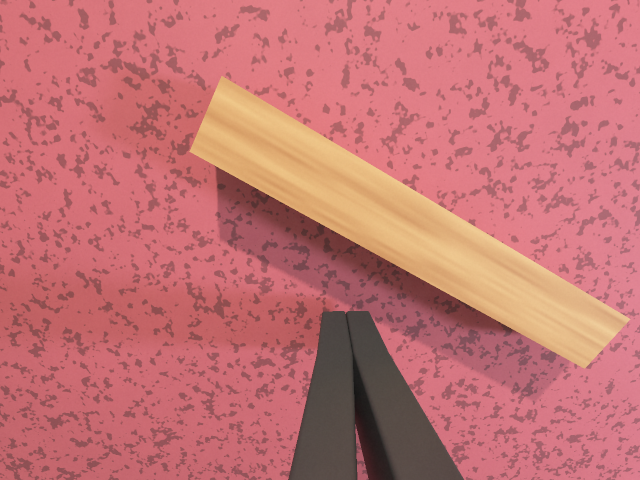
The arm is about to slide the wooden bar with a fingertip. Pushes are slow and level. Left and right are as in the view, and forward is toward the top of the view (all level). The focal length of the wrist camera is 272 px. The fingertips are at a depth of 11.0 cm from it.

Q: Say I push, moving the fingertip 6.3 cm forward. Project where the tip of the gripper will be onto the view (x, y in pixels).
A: (348, 176)

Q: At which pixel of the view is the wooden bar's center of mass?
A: (416, 234)

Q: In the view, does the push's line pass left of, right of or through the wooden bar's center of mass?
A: Left of it

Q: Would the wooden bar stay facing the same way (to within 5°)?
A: No.
